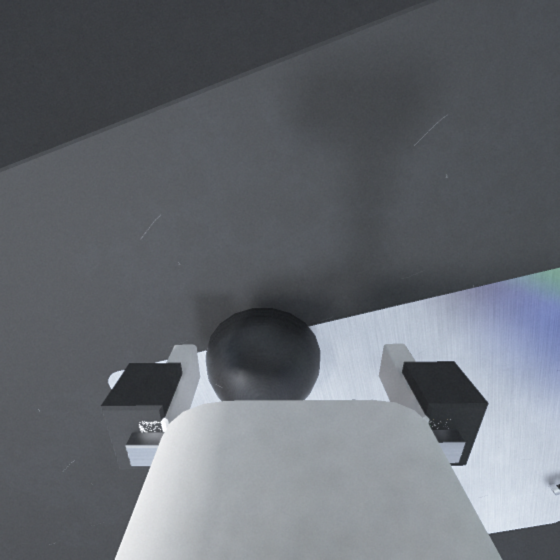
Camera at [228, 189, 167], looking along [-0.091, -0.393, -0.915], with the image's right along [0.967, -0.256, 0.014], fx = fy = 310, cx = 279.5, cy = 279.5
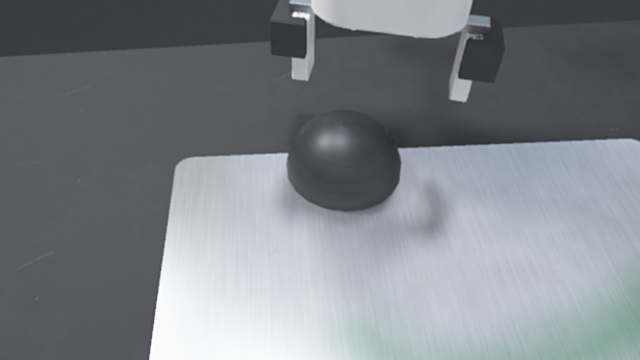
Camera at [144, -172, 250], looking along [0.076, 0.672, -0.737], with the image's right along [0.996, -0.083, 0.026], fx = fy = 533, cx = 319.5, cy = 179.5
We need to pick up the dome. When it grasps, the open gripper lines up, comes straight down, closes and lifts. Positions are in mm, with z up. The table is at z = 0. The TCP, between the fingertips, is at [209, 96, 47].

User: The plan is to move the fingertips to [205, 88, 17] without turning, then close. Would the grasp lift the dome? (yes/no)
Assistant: no
